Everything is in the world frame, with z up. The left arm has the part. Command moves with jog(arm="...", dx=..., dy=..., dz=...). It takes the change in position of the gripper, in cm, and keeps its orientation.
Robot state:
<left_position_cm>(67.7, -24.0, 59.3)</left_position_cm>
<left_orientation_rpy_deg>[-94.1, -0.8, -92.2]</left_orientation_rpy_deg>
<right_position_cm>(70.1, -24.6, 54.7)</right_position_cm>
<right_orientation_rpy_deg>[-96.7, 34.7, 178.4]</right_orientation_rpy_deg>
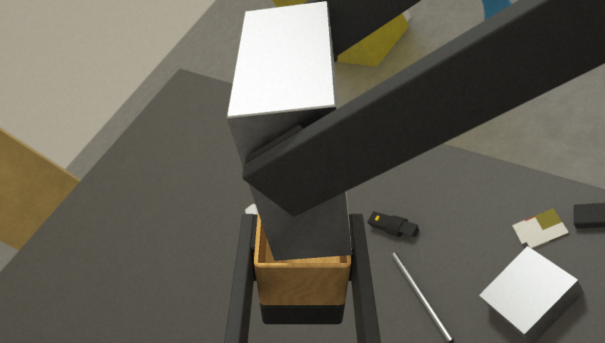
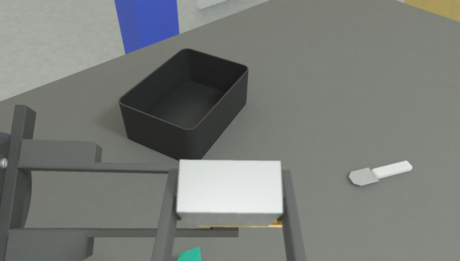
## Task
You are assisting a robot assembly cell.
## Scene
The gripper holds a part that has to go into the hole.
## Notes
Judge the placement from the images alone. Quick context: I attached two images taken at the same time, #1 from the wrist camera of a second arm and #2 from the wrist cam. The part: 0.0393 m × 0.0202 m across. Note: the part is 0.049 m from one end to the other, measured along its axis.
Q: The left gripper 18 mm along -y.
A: jog(arm="left", dx=0.0, dy=-1.8, dz=0.0)
